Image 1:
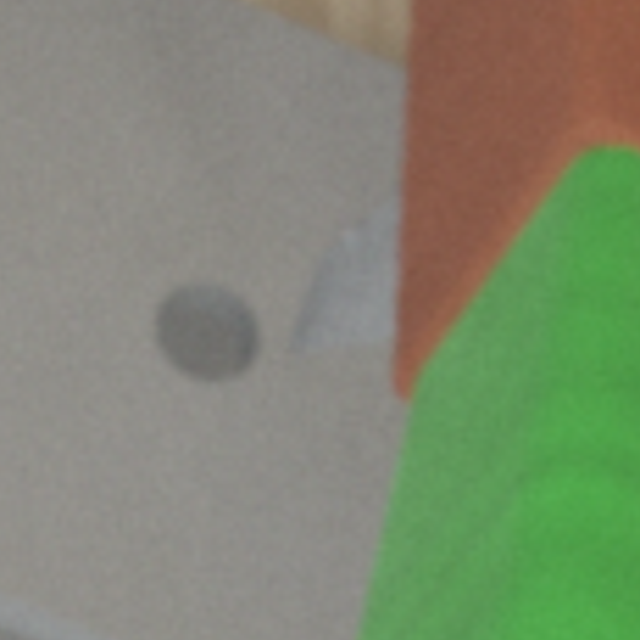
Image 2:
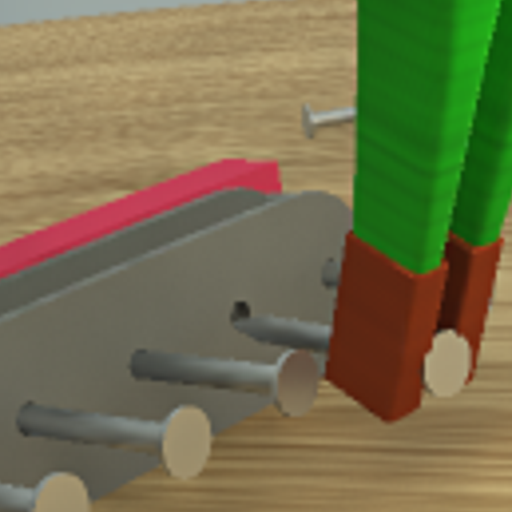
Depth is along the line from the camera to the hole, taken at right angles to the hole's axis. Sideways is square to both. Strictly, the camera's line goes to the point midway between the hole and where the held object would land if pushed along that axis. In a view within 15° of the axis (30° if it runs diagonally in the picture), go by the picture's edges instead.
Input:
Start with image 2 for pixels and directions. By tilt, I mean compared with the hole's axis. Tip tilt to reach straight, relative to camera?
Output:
9° toward the camera.
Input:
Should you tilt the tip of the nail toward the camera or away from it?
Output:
toward
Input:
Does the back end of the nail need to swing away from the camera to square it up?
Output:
Yes
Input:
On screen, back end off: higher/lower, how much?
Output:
Lower, 3°
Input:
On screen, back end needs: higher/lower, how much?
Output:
Higher, 3°
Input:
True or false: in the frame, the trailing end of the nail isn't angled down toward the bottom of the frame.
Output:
False
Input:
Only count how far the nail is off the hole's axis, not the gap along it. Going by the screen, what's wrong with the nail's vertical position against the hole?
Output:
It's low
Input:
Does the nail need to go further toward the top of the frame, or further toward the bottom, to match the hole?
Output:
Further toward the top
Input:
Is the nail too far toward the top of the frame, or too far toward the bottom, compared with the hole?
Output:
Too far toward the bottom
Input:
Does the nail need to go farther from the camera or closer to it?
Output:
Farther from the camera, by 3.6 mm.
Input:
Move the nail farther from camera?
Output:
Yes
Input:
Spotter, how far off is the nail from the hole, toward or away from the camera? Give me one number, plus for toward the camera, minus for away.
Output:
+3.6 mm
